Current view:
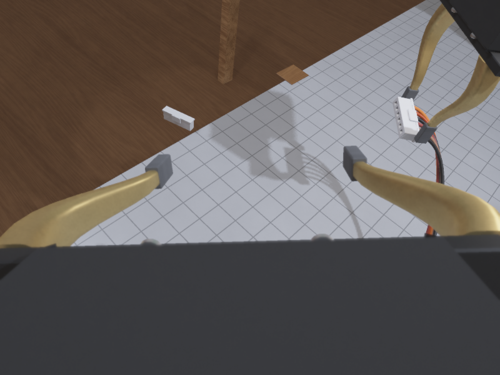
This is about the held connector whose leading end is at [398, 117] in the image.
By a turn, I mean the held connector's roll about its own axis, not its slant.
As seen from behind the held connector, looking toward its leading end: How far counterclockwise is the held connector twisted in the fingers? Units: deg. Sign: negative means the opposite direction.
11
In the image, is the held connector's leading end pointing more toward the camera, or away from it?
Toward
